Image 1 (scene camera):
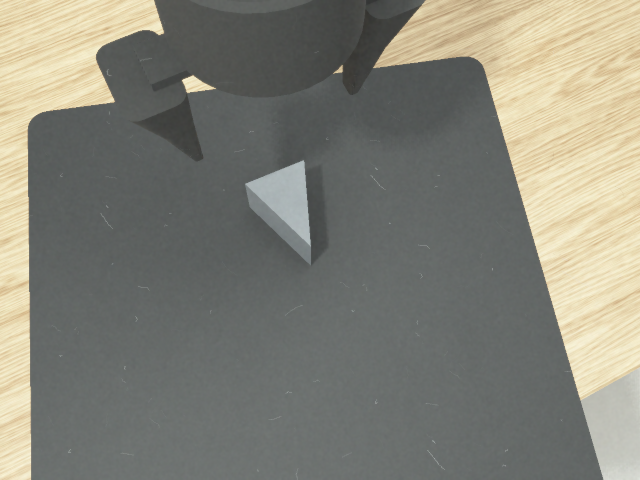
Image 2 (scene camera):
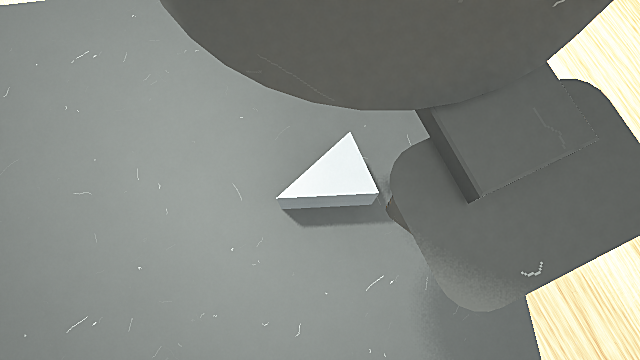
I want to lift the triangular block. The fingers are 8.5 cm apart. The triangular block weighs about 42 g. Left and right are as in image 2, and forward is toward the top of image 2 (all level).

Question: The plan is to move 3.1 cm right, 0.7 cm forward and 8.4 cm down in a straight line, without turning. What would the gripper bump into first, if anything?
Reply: Nothing
